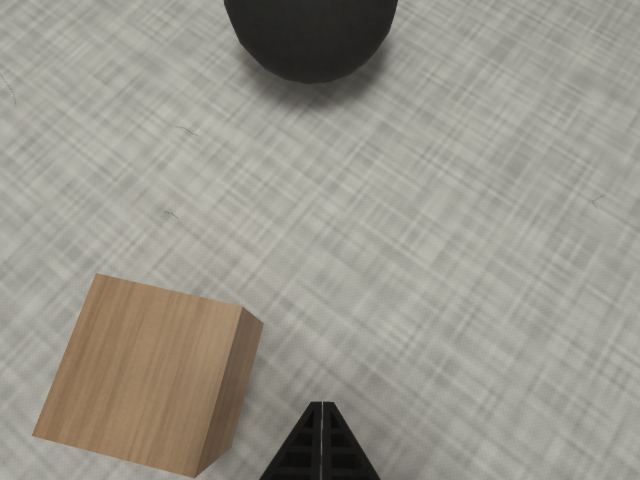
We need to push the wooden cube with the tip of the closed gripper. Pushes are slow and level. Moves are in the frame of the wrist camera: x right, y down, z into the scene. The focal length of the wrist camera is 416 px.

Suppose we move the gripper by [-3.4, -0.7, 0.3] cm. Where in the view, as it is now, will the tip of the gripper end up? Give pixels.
[205, 381]

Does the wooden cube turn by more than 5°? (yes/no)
no
